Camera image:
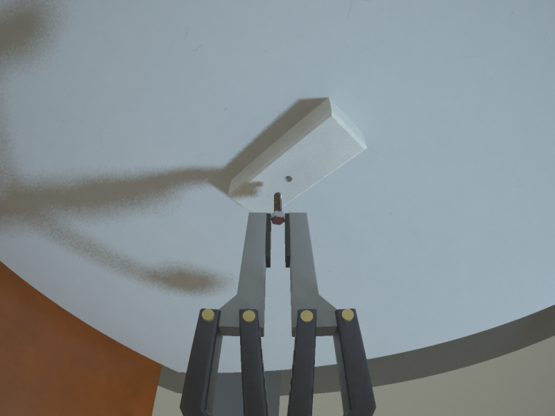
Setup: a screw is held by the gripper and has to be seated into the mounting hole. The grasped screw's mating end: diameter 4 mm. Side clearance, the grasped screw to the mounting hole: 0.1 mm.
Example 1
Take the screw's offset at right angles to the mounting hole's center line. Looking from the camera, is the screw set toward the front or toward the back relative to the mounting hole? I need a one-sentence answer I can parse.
It is set toward the back.
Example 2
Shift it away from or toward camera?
Toward
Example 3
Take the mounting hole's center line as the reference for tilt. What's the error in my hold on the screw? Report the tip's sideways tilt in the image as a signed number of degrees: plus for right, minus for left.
-3°
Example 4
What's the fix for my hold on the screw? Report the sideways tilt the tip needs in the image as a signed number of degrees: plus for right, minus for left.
3°
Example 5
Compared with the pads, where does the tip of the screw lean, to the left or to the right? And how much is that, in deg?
0°
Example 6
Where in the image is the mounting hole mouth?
[288, 179]
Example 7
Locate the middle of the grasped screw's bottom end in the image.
[277, 194]
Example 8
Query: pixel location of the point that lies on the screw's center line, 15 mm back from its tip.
[277, 215]
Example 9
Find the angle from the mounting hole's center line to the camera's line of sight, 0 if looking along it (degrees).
39°
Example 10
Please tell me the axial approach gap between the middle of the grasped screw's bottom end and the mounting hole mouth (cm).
1.0 cm
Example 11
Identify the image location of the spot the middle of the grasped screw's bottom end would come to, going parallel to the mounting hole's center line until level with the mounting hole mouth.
[278, 182]
